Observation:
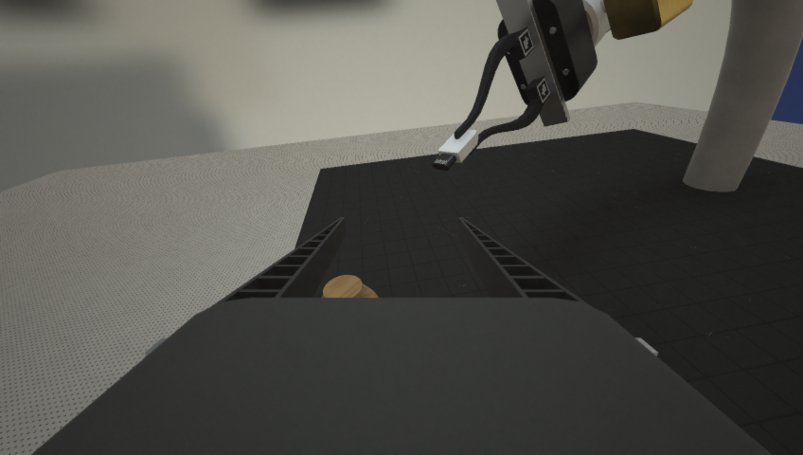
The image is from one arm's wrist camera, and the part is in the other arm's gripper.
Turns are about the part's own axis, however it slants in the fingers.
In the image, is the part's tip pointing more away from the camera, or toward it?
toward

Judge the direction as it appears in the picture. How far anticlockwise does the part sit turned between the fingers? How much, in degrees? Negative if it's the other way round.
-15

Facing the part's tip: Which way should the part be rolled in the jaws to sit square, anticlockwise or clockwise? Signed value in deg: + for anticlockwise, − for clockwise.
+15

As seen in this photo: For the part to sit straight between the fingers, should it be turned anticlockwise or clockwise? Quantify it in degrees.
anticlockwise, 15°
